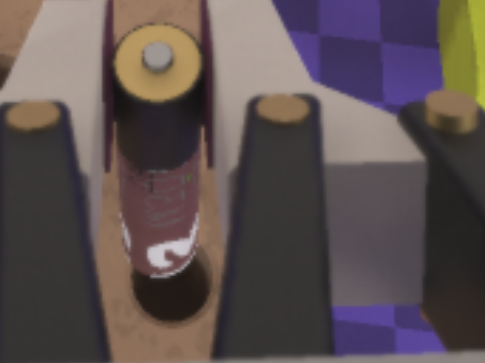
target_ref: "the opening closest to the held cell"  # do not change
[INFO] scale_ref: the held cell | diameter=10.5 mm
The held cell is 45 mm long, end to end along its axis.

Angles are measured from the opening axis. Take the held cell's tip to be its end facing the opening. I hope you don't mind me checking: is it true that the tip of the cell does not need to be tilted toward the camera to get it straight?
Yes
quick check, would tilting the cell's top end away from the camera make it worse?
yes
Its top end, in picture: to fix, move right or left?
right
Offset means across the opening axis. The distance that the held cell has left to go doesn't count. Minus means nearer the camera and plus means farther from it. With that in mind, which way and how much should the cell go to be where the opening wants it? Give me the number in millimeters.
-2 mm
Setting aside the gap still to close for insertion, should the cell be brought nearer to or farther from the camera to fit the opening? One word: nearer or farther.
nearer
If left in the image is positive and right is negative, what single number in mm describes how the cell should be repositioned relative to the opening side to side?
-2 mm
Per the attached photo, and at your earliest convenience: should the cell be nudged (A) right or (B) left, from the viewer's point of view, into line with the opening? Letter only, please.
A
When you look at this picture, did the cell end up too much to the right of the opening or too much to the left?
left
